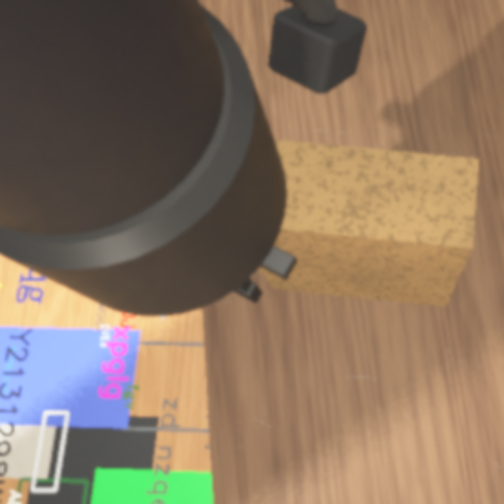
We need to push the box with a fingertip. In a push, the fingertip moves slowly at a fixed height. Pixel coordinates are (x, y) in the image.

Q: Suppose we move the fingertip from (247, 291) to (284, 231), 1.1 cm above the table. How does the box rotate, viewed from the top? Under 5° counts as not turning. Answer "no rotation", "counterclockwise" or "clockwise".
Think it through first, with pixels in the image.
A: In the image, it goes mostly up.
The center of mass is at (359, 234). Projected to the push's height, it's at (362, 258).
The push's line passes left of the center of mass.
Pushing up, left of the center of mass, turns it clockwise.
Answer: clockwise
